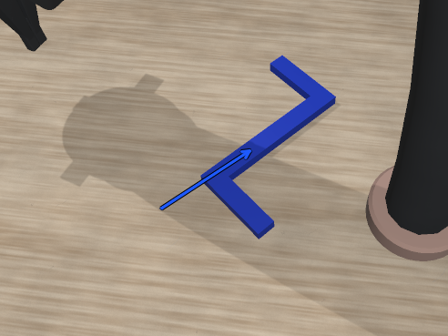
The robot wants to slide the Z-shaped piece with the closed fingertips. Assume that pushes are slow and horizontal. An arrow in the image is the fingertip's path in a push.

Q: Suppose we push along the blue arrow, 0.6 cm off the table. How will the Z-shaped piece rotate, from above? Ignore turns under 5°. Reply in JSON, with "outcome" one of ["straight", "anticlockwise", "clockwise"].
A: {"outcome": "straight"}

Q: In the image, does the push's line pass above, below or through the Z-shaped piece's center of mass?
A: Through it

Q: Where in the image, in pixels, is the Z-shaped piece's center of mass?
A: (271, 137)

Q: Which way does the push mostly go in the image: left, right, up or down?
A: right

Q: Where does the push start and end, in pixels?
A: From (161, 208) to (249, 150)
